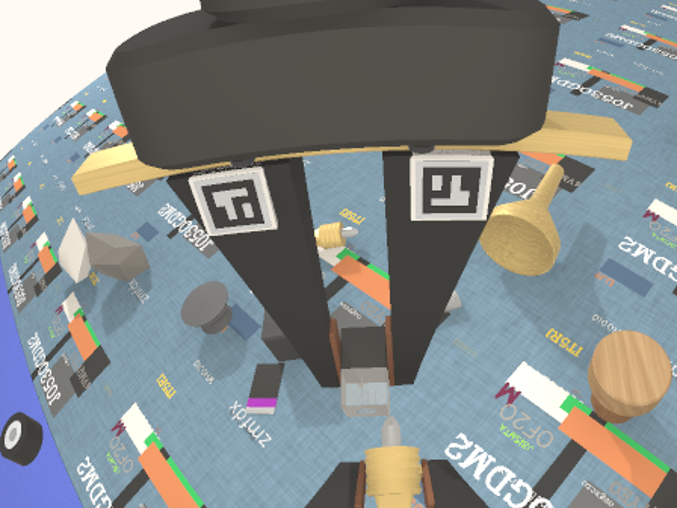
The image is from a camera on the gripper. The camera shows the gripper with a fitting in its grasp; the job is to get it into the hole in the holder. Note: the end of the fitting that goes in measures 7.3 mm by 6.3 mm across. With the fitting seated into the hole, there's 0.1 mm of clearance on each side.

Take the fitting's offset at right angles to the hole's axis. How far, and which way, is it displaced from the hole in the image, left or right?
7.9 mm right

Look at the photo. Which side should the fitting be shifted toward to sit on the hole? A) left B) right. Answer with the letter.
A

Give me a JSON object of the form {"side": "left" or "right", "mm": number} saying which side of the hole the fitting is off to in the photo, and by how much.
{"side": "right", "mm": 7.9}
